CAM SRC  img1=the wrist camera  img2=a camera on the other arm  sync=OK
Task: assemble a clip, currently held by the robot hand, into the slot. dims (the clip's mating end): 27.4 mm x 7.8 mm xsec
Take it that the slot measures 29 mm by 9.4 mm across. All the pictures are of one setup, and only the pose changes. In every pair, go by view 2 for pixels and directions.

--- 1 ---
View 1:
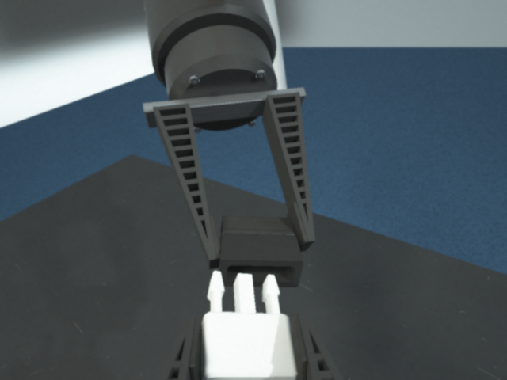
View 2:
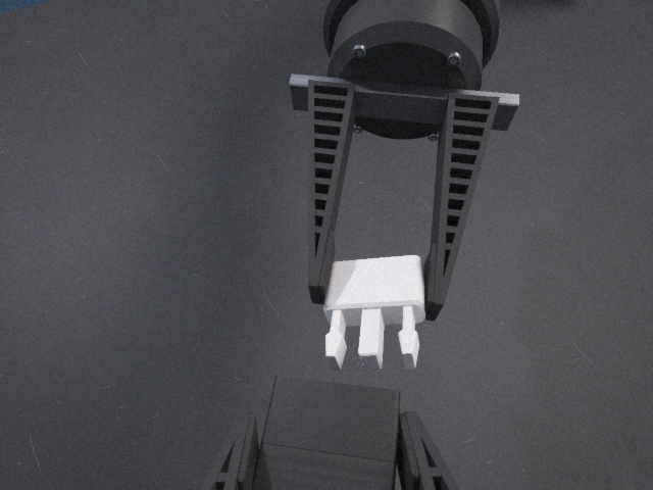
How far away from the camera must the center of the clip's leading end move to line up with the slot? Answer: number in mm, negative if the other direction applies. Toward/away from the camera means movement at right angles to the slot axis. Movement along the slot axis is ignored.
6
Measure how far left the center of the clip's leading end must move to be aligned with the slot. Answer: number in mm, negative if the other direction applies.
8
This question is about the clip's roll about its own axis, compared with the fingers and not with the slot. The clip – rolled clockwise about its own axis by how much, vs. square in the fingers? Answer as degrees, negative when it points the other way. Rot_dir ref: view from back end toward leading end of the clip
15
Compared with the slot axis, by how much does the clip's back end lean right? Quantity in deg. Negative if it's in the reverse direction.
-1
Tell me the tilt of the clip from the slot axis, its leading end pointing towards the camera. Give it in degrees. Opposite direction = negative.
13
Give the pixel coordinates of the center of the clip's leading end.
(370, 362)
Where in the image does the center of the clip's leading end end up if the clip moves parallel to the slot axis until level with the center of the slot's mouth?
(367, 389)
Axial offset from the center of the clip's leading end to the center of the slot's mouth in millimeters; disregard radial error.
8 mm

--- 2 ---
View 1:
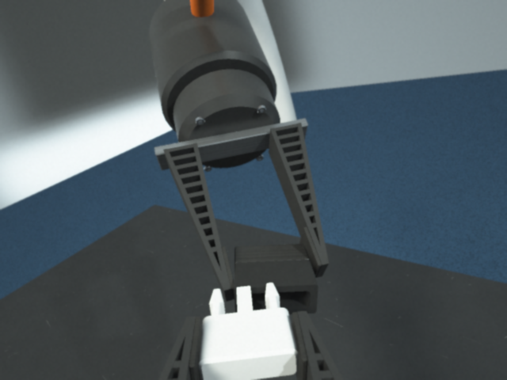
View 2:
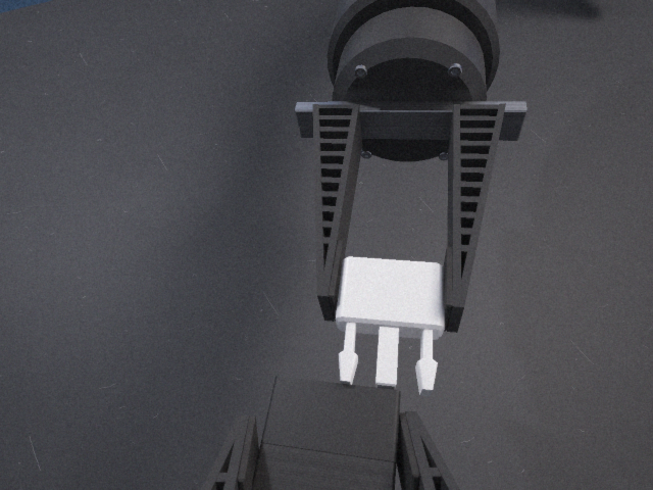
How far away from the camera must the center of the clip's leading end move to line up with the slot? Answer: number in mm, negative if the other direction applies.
7
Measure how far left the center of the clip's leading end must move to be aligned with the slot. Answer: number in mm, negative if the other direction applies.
13
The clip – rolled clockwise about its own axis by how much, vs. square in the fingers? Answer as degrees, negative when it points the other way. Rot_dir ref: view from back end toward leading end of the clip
-4
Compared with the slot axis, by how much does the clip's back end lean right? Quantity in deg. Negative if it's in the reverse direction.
-2
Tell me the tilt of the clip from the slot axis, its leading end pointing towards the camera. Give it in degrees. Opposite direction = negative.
-4
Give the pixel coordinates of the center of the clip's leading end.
(385, 388)
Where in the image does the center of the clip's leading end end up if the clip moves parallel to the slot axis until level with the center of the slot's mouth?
(385, 391)
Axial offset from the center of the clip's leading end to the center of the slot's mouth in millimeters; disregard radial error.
1 mm
